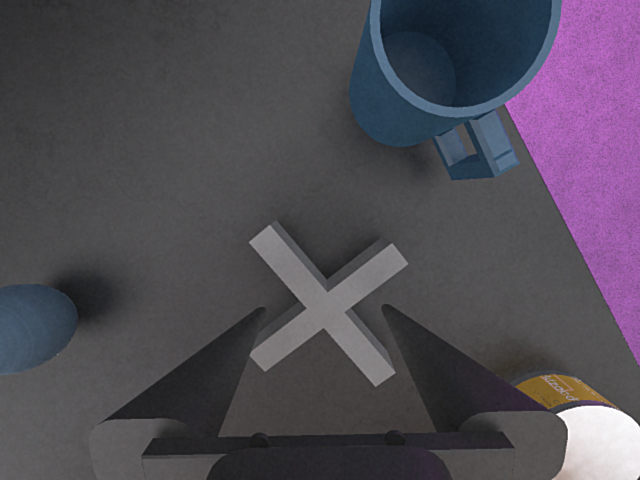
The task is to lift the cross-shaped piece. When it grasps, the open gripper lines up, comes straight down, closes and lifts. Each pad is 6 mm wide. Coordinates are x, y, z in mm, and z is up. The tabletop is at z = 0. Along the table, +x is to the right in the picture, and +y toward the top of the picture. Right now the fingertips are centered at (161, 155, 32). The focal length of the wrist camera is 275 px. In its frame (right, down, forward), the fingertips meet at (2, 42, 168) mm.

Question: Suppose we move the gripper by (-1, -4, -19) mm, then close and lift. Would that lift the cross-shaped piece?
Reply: Yes.
